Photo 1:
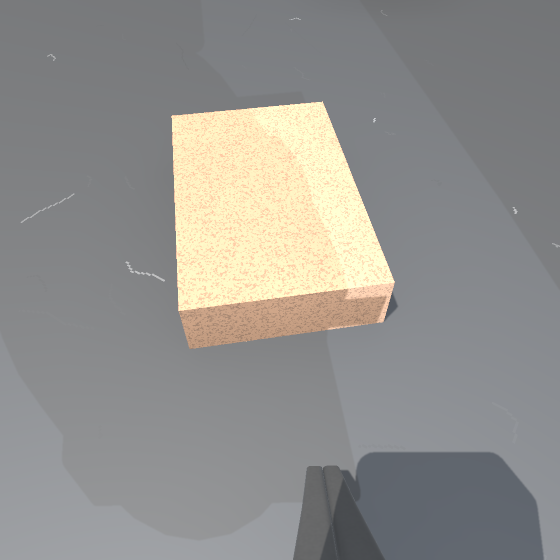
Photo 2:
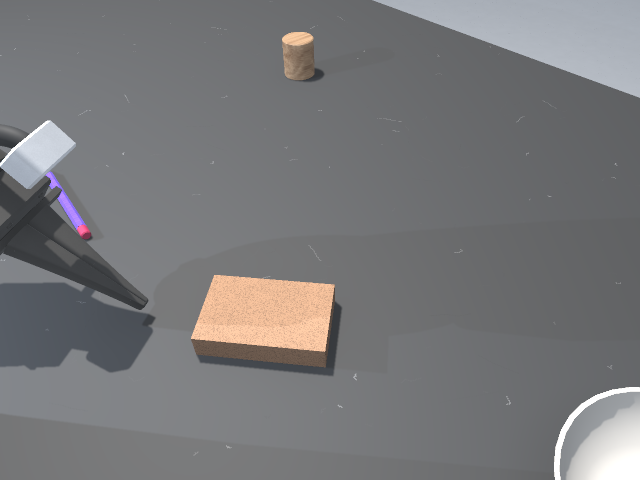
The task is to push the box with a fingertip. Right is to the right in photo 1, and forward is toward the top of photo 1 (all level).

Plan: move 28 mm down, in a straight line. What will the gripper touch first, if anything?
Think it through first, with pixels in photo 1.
Path of the gripper's tip: (322, 482) to (316, 512)
Height above the table: 13 mm to -15 mm
After 10 mm, a finger hits the table at (329, 508).
Answer: The table

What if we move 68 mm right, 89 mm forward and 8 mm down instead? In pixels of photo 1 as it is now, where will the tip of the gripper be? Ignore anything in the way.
(491, 236)

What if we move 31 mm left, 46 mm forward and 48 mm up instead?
(183, 200)
